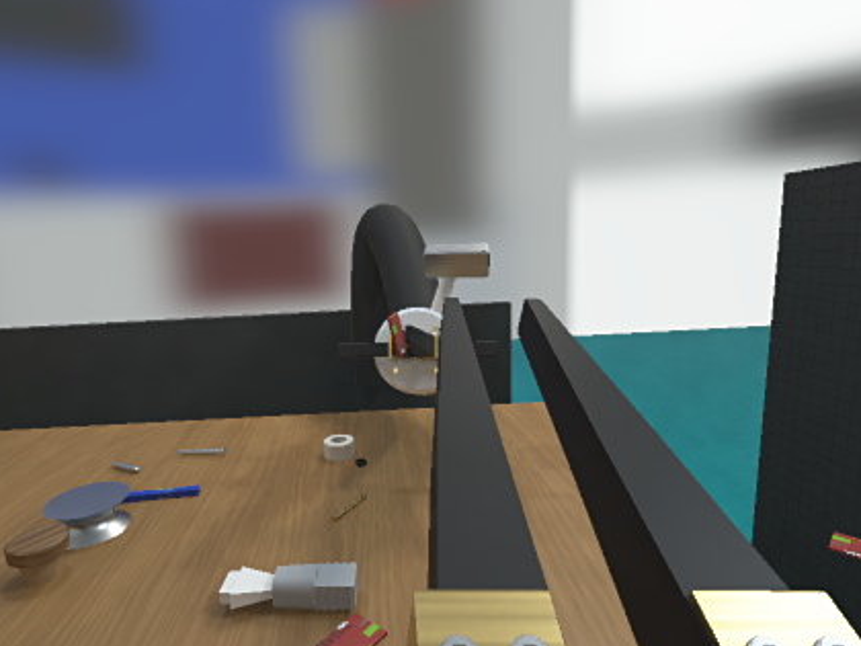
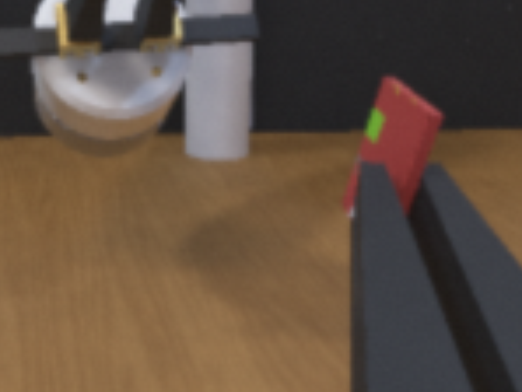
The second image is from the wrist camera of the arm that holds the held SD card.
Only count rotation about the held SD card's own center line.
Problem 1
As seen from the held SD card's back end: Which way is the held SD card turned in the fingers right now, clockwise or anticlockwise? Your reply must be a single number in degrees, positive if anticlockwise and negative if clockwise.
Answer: -14
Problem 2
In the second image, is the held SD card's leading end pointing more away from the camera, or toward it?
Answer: Away
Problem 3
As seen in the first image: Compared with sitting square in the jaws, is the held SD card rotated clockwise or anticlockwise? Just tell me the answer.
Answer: Anticlockwise
